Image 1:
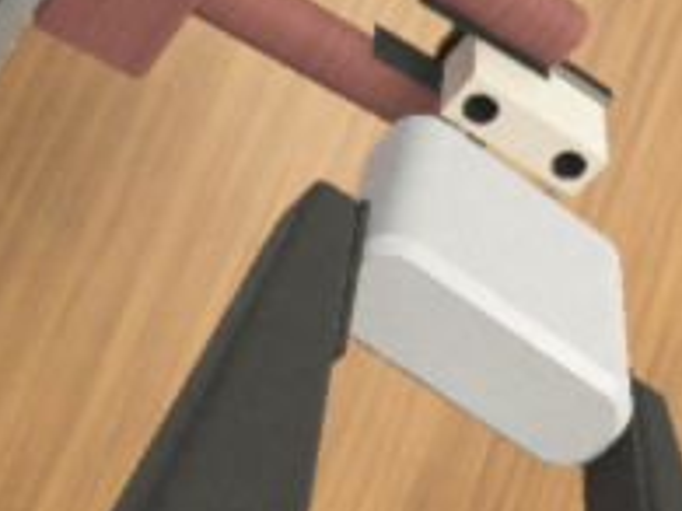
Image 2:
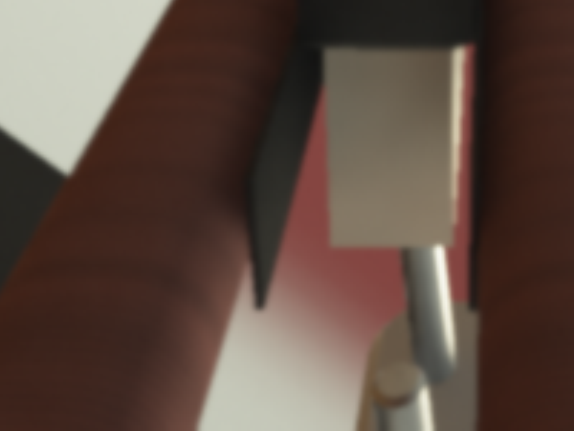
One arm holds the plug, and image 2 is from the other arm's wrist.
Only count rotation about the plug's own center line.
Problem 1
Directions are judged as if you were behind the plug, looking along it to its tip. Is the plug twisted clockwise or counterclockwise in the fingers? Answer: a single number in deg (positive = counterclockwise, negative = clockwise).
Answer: 1.8

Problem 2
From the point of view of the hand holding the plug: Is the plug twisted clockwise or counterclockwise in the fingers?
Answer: counterclockwise

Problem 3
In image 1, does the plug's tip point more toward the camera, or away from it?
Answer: away
